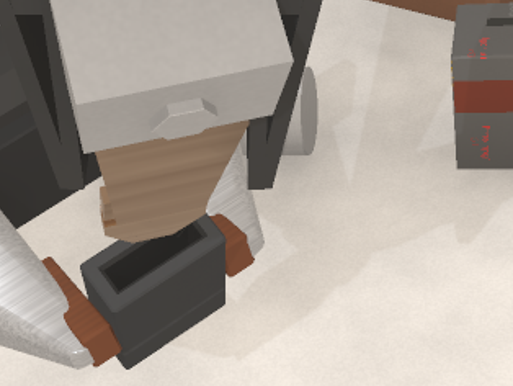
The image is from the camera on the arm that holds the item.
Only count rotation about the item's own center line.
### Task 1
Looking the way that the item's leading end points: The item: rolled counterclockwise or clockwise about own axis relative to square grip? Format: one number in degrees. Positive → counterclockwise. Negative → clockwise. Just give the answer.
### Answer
14
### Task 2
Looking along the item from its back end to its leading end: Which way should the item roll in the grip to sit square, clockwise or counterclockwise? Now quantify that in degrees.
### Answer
Clockwise, 14°
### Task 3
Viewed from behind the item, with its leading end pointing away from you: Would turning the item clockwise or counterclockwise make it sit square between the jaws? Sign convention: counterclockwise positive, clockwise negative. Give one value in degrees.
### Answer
-14
